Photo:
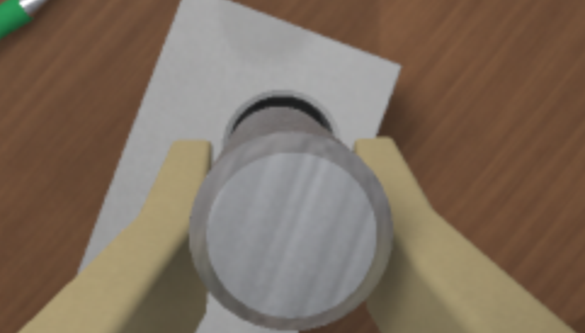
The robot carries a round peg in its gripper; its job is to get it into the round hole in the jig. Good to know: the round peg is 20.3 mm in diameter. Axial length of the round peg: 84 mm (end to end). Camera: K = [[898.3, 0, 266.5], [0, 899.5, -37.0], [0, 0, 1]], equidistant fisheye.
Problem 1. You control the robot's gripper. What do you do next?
It's lined up and straight, so slide it straight in.
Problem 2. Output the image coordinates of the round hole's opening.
(282, 149)
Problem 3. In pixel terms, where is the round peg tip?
(279, 159)
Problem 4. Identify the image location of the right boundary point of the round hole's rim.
(336, 149)
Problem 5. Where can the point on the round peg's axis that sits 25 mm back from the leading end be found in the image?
(281, 173)
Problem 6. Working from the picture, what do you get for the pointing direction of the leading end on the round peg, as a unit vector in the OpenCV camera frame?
[0.00, 0.13, 0.99]
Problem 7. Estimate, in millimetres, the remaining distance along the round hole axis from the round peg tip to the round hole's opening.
Can't tell exactly when looking along the axis: roughly 10 to 31 mm. A side view would help.
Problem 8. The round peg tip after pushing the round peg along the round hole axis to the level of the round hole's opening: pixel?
(277, 148)
